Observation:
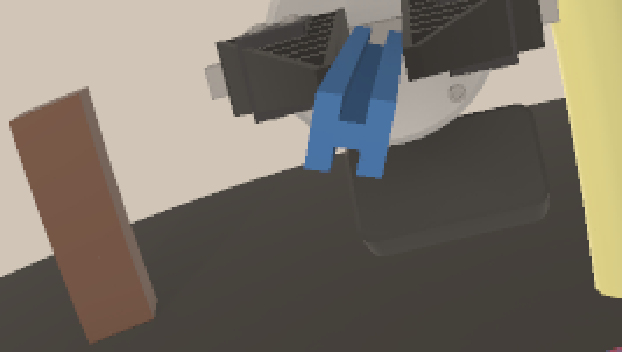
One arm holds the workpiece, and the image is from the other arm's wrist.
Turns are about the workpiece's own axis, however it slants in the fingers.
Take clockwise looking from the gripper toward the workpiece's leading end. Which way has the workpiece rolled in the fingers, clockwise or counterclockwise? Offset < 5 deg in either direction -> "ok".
Counterclockwise
